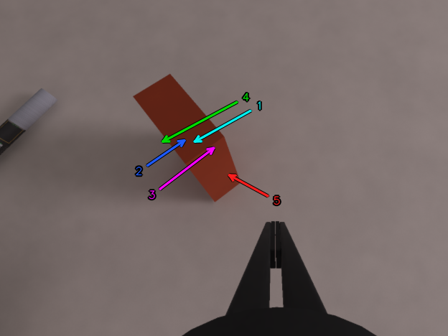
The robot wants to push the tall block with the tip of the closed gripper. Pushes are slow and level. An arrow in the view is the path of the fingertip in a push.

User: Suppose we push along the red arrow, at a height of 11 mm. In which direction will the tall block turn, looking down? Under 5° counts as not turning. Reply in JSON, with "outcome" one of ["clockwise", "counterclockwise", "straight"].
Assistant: {"outcome": "straight"}
